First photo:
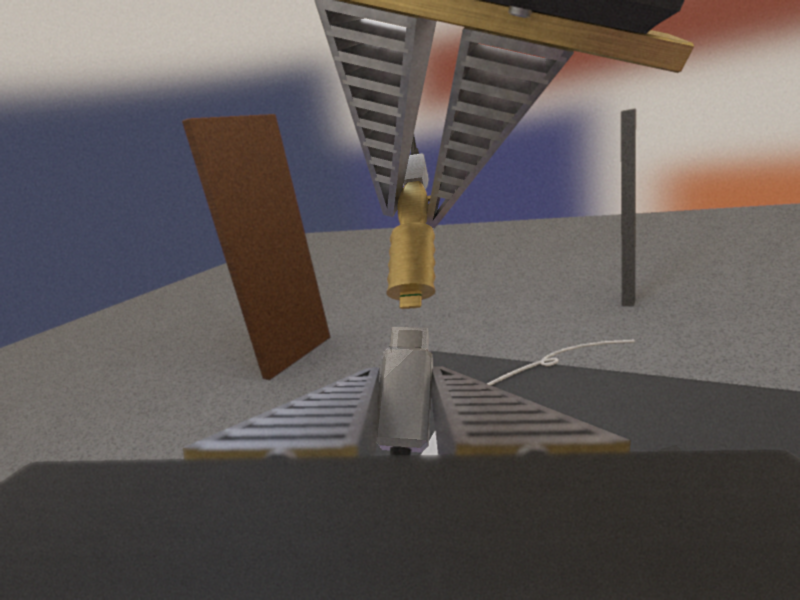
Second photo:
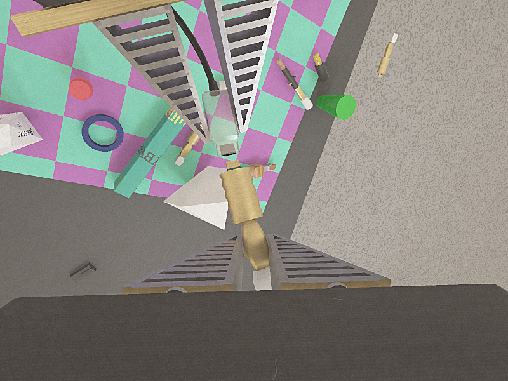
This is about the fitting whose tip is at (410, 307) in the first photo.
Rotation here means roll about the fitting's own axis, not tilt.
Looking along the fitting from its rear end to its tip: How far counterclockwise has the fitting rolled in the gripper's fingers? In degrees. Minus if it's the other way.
-15
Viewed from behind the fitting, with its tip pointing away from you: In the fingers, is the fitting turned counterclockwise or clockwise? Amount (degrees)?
clockwise, 15°
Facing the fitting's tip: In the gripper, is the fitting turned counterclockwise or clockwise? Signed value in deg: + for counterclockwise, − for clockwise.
15
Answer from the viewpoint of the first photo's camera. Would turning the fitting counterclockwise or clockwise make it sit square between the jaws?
clockwise
